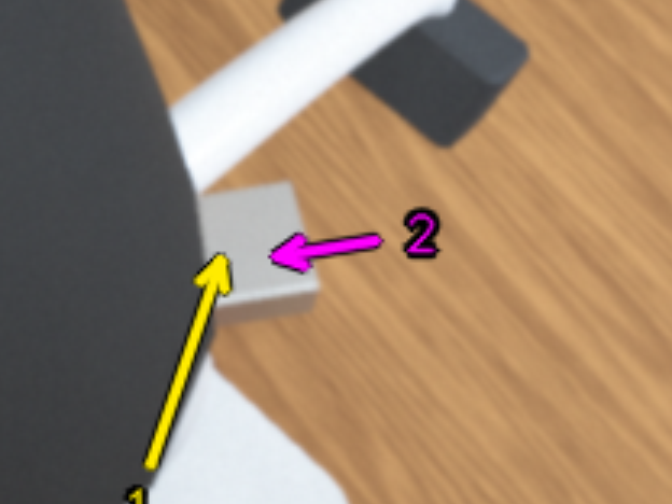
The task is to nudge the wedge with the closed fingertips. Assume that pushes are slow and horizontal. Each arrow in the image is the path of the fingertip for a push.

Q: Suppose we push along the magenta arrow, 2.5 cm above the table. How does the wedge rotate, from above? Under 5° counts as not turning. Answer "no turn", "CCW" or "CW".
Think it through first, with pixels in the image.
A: The push goes from (376, 240) to (277, 256).
In the image, it goes mostly left.
The center of mass is at (236, 267). Projected to the push's height, it's at (235, 261).
The push's line passes through the center of mass.
Pushing left, through the center of mass, slides it with almost no turn.
Answer: no turn
